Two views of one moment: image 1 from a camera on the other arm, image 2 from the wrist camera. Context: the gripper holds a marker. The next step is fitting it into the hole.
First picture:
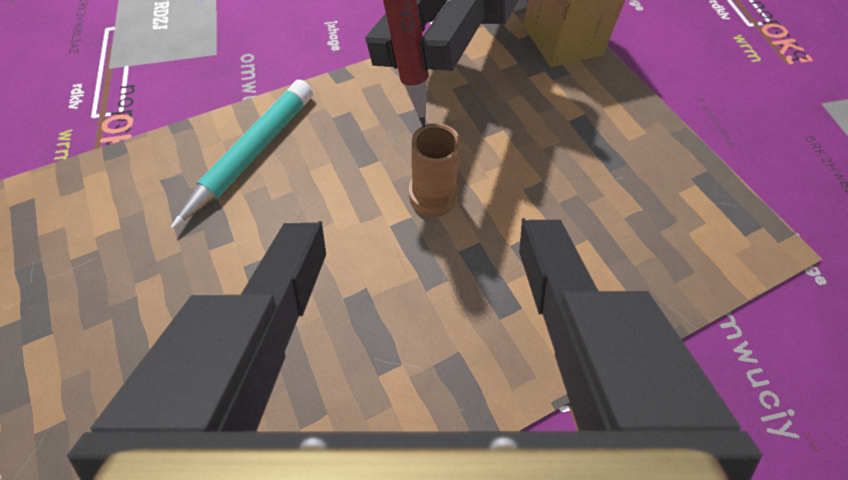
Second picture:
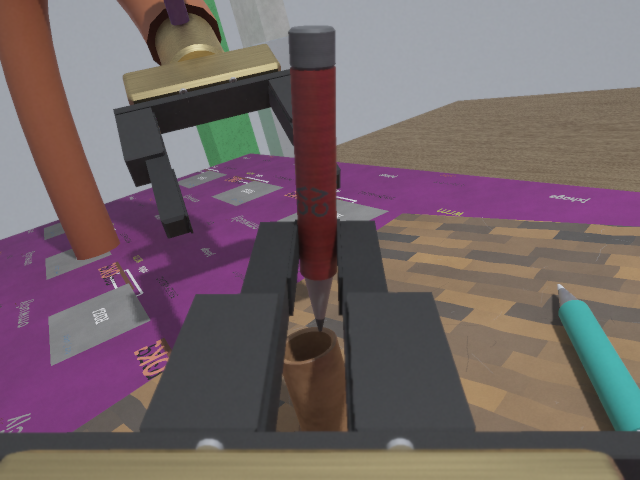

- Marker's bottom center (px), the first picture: (423, 126)
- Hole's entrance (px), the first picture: (436, 141)
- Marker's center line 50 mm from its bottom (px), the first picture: (406, 37)
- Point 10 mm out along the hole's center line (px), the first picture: (436, 128)
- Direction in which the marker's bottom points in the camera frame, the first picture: [0.16, 0.64, 0.75]
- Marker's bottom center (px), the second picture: (320, 330)
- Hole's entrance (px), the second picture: (306, 344)
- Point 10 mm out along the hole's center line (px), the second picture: (300, 324)
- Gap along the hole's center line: 6.4 mm
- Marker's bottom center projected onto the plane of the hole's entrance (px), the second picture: (324, 343)
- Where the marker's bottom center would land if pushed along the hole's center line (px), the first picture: (423, 134)
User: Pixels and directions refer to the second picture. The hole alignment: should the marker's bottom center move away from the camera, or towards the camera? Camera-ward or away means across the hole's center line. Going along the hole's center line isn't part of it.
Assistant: Away
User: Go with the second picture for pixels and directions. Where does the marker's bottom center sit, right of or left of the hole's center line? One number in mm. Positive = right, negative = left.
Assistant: +7.4
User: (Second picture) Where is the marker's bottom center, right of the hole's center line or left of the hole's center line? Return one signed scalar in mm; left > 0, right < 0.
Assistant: -7.4
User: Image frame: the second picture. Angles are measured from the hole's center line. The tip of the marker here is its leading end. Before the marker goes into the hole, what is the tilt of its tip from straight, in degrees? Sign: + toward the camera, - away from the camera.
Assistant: -10°
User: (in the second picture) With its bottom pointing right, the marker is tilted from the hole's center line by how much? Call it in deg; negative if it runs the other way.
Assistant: -11
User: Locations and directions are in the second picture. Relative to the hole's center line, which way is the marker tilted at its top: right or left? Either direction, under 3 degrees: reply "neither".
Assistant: Right
